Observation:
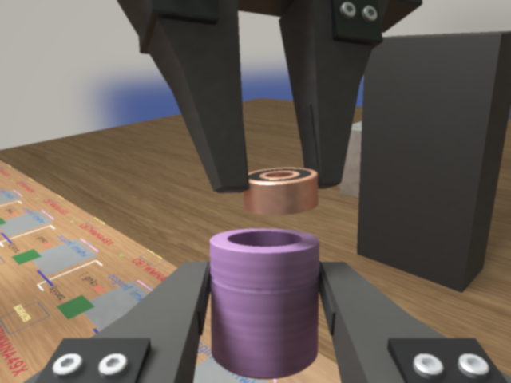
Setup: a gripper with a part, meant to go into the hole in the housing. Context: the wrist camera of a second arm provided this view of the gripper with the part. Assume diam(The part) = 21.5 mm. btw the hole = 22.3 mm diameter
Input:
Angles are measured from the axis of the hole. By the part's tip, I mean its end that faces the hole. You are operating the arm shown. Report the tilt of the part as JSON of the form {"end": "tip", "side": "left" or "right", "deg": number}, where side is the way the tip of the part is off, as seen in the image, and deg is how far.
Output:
{"end": "tip", "side": "right", "deg": 4}
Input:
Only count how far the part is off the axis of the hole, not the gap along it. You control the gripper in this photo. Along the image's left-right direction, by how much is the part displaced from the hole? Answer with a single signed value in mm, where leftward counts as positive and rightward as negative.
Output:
-4.8 mm
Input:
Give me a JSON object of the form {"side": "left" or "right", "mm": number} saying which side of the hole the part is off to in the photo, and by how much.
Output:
{"side": "right", "mm": 4.8}
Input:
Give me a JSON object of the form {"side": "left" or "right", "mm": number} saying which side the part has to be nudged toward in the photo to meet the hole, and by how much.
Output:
{"side": "left", "mm": 4.8}
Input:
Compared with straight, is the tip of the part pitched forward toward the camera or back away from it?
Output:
The tip is pitched back away from the camera.
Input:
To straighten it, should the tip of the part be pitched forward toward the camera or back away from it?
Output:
The tip should be pitched forward toward the camera.
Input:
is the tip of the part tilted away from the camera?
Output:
yes
